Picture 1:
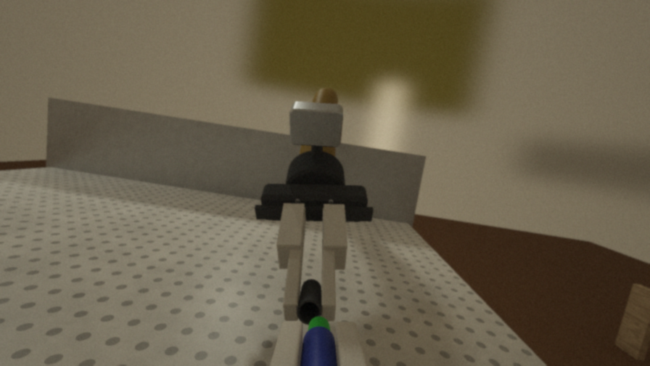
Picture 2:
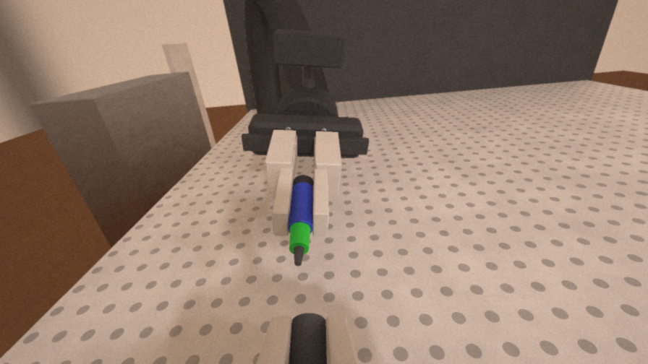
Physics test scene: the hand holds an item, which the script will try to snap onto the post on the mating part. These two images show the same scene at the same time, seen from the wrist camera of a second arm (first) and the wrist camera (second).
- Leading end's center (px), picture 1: (309, 312)
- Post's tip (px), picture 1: (319, 318)
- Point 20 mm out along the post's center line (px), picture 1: (319, 305)
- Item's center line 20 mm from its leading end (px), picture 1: (310, 301)
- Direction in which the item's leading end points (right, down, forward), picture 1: [0.02, -0.03, -1.00]
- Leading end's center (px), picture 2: (308, 321)
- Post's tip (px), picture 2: (298, 264)
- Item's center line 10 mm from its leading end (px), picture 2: (308, 341)
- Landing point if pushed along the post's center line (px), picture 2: (310, 272)
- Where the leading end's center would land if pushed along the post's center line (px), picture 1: (307, 332)

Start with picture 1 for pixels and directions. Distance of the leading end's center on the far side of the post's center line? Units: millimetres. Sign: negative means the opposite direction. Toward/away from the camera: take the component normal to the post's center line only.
8.6

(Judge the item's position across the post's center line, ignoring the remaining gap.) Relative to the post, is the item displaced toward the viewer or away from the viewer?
Away from the viewer

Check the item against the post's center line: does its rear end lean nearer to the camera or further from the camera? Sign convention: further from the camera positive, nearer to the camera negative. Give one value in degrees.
-1

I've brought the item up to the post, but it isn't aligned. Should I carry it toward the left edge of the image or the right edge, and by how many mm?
The right edge, 6.9 mm

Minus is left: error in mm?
-6.9 mm
